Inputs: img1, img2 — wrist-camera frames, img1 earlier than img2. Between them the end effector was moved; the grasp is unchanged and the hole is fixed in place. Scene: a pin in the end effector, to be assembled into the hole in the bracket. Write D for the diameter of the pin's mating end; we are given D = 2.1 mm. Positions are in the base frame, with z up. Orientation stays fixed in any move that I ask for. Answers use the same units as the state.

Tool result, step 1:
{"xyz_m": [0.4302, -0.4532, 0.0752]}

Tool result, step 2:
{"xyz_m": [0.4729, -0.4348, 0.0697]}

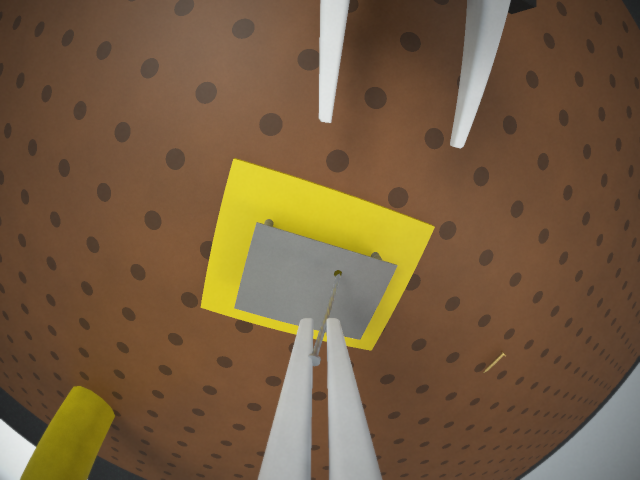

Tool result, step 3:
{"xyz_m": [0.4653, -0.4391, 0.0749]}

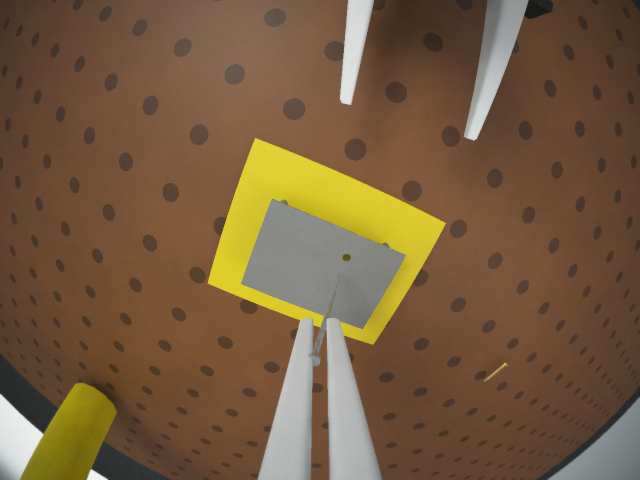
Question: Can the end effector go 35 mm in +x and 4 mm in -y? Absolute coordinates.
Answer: [0.5003, -0.4431, 0.0749]
